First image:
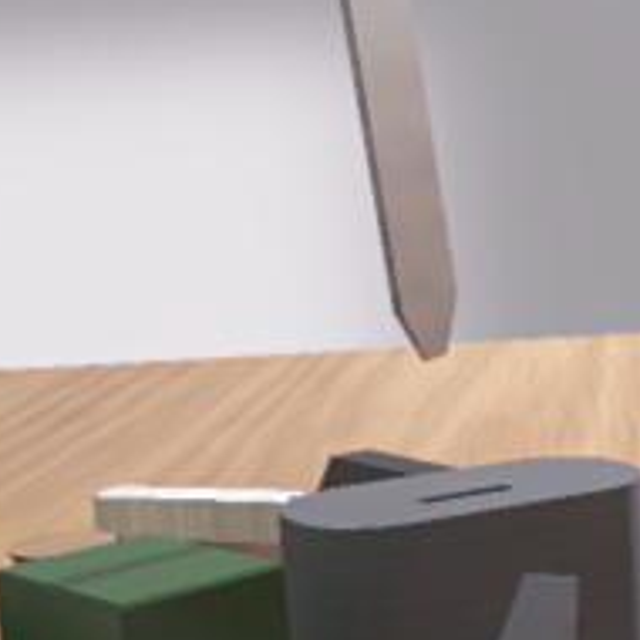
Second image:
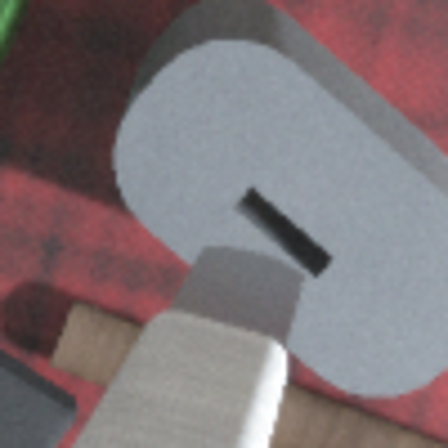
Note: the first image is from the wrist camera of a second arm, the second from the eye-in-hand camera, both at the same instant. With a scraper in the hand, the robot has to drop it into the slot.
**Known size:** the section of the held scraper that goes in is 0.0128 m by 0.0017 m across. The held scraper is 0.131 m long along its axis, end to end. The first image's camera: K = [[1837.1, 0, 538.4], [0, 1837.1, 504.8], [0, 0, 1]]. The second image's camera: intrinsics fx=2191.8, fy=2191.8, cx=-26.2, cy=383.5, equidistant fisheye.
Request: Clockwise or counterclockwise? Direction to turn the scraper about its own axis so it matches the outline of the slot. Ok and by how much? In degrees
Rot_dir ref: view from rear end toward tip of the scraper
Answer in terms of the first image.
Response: clockwise, 26 degrees

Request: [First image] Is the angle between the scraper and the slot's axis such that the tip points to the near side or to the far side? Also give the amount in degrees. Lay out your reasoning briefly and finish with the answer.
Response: If it were straight, the scraper would be seen about 82° from end-on
It's seen about 80° from end-on
Its rear end leans 82 - 80 = 2° to the near side, so its tip points to the far side
So: far side, 2 degrees

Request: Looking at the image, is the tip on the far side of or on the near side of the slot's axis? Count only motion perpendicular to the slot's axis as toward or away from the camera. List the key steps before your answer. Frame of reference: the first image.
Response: The first image: tip at (435, 358), slot at (466, 493)
The second image: tip at (257, 256), slot at (284, 232)
Let g be the gap along the axis, d the offset away from the first image's camera, and s the offset to the right in the first image
s ≈ -3.1 mm
In the first image it looks 19.8 mm out along the axis: 0.98 g + 0.21 d = 19.8
In the second image it looks -3.5 mm across the axis (right is positive): 0.94 d + 0.34 s = -3.5
Solving: g = 20.8 mm, d = -2.6 mm
So: near side

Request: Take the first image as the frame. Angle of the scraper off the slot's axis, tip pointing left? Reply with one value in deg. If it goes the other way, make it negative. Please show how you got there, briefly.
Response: Tip at (435, 358)
30 mm back along its center line: (400, 148)
If it were straight, that would be at (419, 146)
The difference has a component of 19.6 px left
At about 7.15 px/mm, that's 19.6 / 7.15 = 2.7 mm
Its rear end leans asin(2.7 / 30) = 5° that way, so its tip points right
So: -5

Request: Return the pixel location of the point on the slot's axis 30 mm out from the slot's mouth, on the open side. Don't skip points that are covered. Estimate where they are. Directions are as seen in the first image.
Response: (452, 291)

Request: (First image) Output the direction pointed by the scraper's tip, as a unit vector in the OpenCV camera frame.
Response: [0.15, 0.95, 0.26]

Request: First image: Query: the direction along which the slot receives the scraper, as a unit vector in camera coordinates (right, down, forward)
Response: [0.06, 0.97, 0.22]

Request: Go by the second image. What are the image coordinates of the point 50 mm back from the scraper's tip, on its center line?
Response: (222, 339)

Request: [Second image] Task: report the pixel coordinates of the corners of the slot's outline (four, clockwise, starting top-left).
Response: (251, 186), (334, 258), (316, 278), (233, 207)

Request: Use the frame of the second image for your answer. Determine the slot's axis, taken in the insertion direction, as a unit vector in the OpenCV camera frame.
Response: [0.12, -0.29, 0.95]

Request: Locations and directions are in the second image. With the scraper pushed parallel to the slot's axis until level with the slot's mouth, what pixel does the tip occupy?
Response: (257, 219)

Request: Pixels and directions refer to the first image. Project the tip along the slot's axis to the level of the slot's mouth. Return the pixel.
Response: (445, 499)

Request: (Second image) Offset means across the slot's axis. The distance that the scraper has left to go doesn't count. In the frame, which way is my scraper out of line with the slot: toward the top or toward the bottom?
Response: top
